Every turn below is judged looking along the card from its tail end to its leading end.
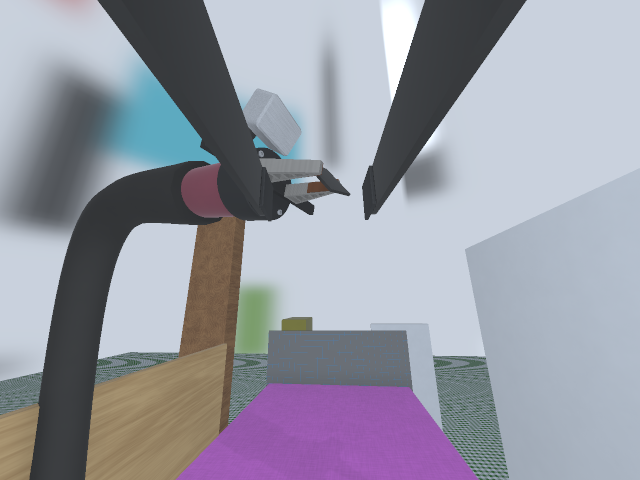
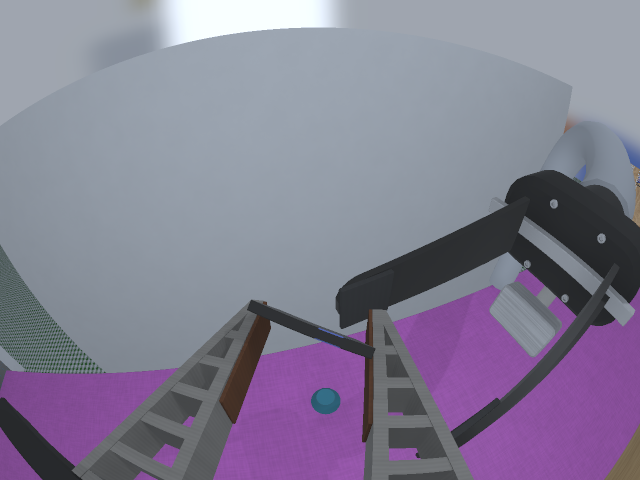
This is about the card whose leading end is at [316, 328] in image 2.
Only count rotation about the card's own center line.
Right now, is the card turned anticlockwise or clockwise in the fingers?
clockwise
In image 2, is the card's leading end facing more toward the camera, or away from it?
away
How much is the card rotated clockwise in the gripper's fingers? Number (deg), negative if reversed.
17
